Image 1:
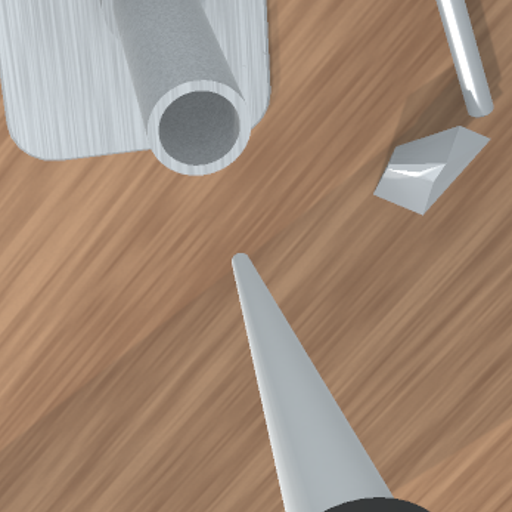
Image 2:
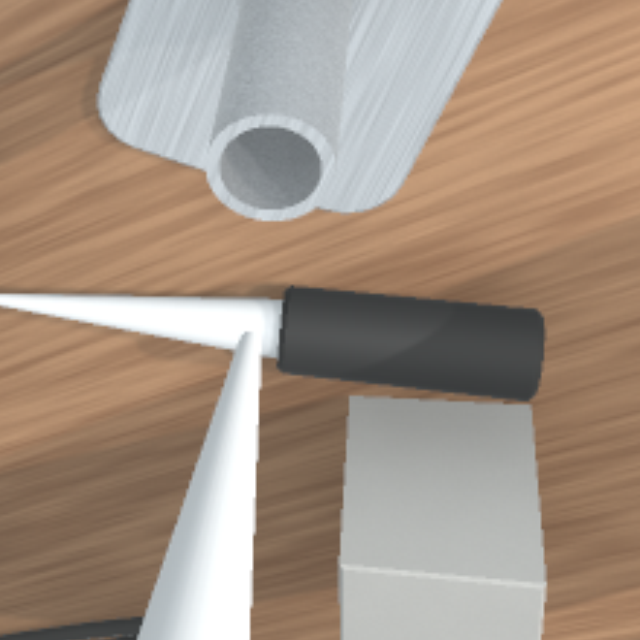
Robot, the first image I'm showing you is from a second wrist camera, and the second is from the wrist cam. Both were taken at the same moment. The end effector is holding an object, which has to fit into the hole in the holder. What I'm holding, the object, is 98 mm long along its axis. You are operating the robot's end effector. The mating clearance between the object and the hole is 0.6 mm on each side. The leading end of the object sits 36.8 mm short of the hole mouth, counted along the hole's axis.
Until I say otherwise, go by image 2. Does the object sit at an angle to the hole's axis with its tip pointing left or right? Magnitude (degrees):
1° right
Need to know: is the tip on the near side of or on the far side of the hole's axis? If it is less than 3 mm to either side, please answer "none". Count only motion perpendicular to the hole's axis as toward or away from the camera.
none
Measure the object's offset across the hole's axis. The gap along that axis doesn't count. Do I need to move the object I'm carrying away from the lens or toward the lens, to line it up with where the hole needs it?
I need to move it away from the lens.
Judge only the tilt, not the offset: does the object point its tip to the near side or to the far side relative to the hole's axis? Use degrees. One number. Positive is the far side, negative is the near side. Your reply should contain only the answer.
-1
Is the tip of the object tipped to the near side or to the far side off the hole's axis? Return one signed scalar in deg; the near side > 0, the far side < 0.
+1
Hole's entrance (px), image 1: (199, 128)
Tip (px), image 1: (240, 260)
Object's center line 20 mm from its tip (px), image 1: (275, 348)
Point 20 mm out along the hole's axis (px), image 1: (221, 190)
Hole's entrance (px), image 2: (269, 168)
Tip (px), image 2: (250, 339)
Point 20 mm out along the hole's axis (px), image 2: (256, 257)
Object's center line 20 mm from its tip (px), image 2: (226, 466)
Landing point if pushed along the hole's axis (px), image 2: (277, 163)
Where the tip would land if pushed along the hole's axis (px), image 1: (196, 135)
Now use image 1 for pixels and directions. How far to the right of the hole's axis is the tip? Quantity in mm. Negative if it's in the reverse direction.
-0.8
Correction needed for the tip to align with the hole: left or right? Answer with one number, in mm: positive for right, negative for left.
+0.8
